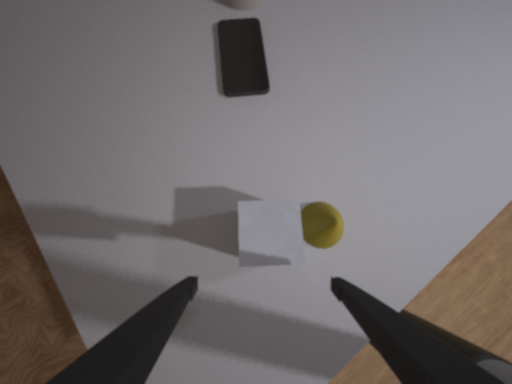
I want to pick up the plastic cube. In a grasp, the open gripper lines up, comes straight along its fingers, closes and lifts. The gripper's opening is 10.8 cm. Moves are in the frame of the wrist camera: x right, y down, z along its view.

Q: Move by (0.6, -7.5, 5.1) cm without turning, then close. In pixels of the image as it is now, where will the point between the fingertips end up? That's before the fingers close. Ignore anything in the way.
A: (267, 190)

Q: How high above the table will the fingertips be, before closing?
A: 5.4 cm

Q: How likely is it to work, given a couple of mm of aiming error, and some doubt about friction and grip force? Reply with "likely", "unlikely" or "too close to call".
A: unlikely
